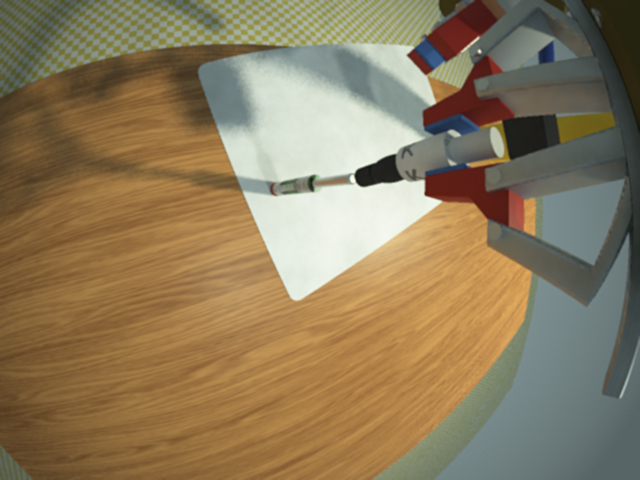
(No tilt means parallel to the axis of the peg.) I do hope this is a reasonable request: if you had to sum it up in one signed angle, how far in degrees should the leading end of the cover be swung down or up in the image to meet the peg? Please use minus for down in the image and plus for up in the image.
+6.2°

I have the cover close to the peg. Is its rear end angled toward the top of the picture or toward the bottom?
Top

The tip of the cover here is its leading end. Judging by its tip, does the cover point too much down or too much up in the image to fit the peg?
down

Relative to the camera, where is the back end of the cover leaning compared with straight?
Toward the camera
